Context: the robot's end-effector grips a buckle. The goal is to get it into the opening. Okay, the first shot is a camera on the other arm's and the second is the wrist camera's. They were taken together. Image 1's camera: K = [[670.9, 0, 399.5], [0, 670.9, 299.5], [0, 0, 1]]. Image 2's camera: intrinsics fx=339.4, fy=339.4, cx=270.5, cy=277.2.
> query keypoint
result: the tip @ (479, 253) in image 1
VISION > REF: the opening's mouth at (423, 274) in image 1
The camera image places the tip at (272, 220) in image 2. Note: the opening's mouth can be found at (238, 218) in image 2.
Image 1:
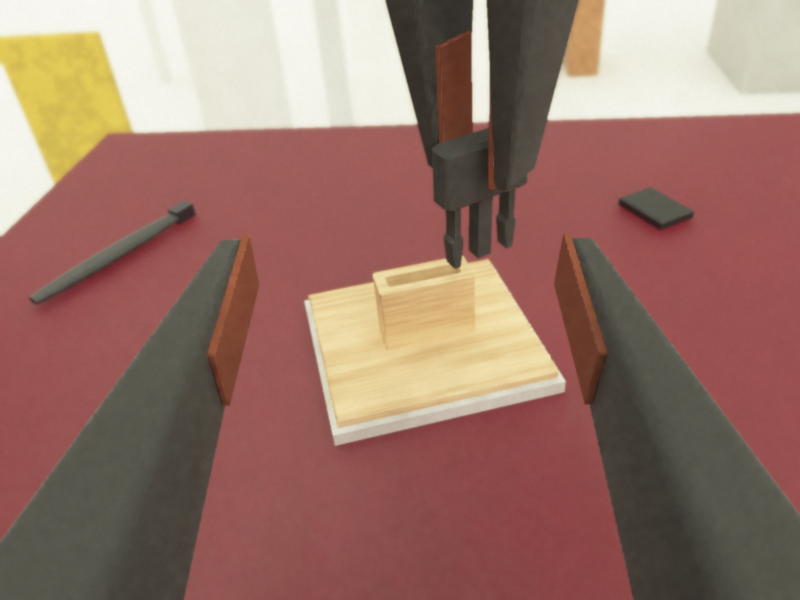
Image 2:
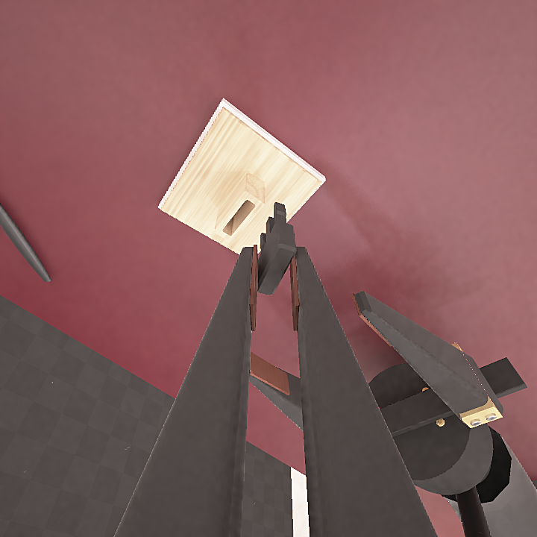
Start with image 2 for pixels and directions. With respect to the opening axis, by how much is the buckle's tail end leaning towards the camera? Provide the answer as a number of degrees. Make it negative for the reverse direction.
-0.5

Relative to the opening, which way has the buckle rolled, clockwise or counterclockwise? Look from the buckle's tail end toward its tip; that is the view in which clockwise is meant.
counterclockwise

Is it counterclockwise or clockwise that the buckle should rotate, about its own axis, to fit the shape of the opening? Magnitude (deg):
16.0 deg clockwise

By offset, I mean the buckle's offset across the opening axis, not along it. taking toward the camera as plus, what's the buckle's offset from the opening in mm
+6 mm

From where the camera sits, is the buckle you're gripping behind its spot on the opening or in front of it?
In front

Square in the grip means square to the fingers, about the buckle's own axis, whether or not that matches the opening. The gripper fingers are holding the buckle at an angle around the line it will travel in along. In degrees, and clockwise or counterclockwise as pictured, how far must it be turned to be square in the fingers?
21.6 degrees, counterclockwise

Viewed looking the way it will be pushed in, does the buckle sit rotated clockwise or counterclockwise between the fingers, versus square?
clockwise

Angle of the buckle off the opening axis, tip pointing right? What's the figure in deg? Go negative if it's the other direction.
-1.9
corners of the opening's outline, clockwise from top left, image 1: (384, 277), (456, 262), (461, 272), (388, 287)
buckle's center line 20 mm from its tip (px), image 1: (481, 183)
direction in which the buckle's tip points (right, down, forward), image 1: [0.06, 0.77, 0.63]
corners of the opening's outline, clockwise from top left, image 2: (246, 199), (256, 205), (230, 236), (221, 230)
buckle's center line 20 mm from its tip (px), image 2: (273, 251)
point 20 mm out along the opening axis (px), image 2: (234, 245)
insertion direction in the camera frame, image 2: [0.00, -0.67, 0.74]
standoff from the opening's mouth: 0.010 m
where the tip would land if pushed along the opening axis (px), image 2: (272, 208)
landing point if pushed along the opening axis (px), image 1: (479, 284)

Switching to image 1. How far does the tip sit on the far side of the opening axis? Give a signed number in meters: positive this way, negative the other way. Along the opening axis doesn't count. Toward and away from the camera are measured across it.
-0.005

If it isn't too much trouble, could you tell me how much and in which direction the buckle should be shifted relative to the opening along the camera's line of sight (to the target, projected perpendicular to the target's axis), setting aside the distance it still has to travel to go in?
5 mm away from the camera
